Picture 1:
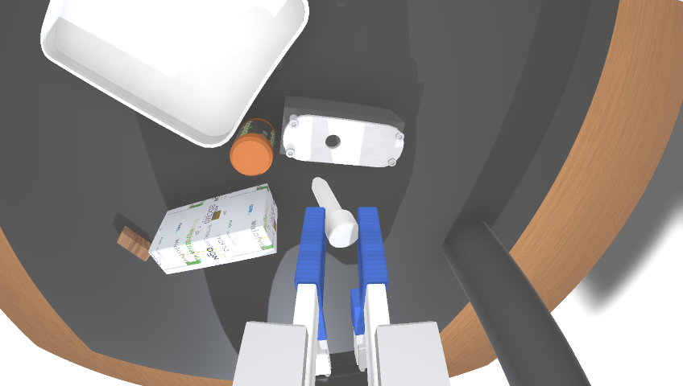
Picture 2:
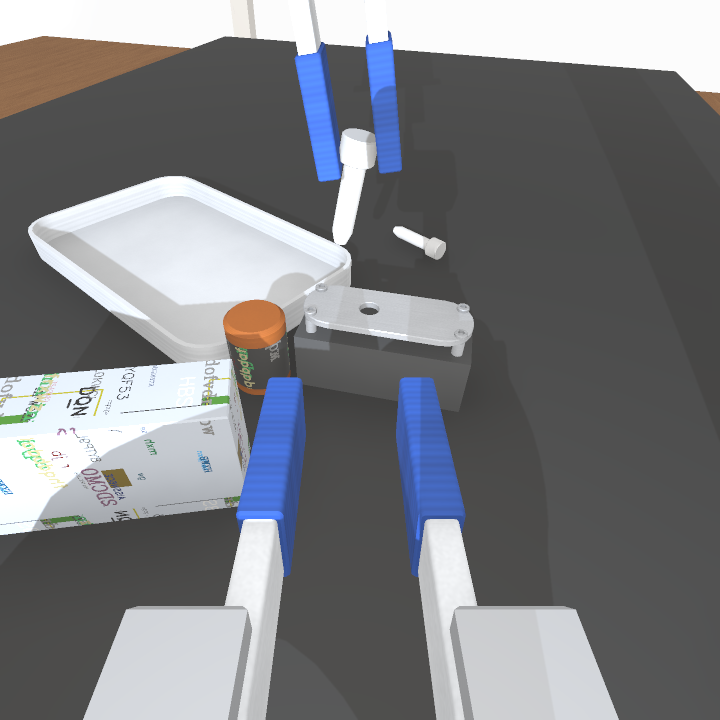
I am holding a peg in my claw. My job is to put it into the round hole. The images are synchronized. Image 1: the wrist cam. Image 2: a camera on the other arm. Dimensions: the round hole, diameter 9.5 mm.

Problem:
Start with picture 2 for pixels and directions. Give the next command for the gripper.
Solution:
Tilt the peg's rear end 9.7° left, pivoting on its leading end. Move the peg 13.5 mm right and 4.8 mm farther from the camera. Then guide it straight in.

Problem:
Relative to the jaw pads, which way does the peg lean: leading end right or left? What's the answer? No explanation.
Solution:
Left
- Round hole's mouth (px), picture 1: (333, 141)
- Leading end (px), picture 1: (317, 181)
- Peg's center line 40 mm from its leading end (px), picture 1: (343, 233)
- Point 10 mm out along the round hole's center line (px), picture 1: (335, 148)
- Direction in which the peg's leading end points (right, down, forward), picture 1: [-0.33, -0.54, 0.77]
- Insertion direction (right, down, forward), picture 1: [-0.17, -0.56, 0.81]
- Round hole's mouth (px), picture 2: (369, 308)
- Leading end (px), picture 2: (340, 241)
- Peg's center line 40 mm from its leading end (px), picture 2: (360, 140)
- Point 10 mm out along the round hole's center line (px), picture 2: (370, 290)
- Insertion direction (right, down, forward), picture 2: [-0.02, 0.74, 0.68]
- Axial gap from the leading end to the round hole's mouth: 36.7 mm
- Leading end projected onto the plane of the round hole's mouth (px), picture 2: (339, 313)
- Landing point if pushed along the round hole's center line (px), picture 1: (311, 150)

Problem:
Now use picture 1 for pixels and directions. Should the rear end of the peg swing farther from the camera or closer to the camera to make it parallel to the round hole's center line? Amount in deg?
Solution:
Closer, 2.5°

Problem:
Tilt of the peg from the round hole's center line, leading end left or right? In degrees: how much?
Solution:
Left, 9.4°
